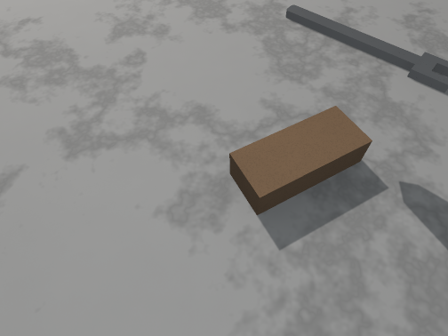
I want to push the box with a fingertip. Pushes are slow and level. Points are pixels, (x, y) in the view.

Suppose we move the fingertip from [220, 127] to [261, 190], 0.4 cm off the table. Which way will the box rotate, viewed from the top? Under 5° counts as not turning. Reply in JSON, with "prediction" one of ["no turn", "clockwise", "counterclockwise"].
{"prediction": "counterclockwise"}
